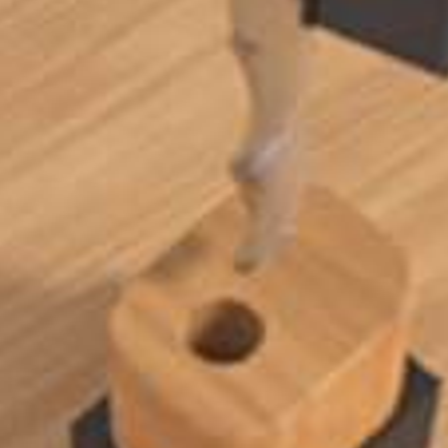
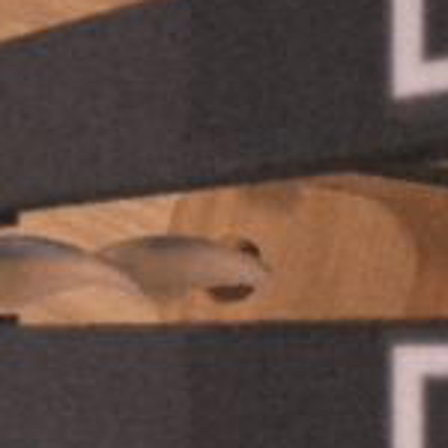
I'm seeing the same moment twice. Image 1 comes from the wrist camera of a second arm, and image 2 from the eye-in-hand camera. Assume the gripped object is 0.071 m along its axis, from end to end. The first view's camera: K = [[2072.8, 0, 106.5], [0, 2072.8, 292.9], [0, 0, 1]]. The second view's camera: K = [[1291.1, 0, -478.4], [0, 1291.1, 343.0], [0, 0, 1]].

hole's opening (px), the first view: [223, 329]
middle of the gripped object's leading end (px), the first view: [262, 248]
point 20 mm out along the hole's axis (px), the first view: [226, 219]
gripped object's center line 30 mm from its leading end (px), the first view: [269, 75]
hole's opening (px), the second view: [228, 267]
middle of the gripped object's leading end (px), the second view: [244, 268]
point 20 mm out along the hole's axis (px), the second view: [101, 266]
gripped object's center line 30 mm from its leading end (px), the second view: [27, 272]
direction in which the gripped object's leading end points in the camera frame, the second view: [0.94, -0.03, 0.33]
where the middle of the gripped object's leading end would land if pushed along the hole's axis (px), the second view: [283, 268]
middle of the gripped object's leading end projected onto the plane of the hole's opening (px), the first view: [260, 281]
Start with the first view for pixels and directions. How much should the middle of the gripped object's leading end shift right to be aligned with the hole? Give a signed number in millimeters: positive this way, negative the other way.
-3.7
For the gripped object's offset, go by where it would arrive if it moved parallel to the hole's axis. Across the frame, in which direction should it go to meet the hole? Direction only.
left
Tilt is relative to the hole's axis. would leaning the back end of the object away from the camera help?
yes
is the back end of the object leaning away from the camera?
no
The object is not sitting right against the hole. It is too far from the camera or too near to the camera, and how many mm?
Too far from the camera, by 6.1 mm.
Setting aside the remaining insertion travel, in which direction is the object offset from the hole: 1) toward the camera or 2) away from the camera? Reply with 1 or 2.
2
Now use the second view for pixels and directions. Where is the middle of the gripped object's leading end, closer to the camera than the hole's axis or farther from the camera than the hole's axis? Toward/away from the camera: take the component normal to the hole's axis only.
closer
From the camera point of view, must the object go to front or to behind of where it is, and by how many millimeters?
To behind, 7.2 mm
